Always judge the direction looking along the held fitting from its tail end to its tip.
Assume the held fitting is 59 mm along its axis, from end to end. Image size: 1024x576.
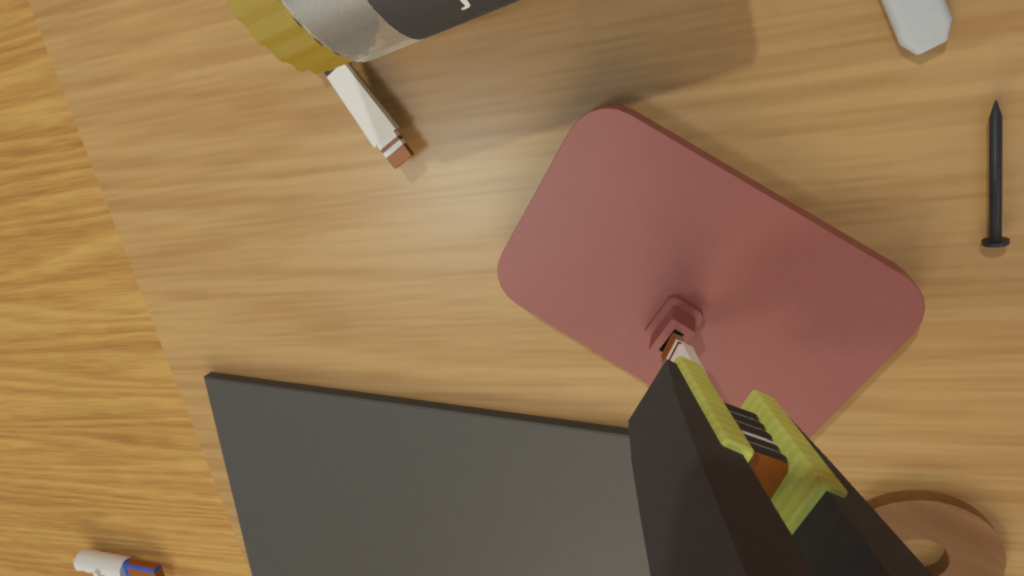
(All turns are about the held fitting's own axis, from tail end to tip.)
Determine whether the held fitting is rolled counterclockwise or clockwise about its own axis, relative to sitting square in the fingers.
Counterclockwise
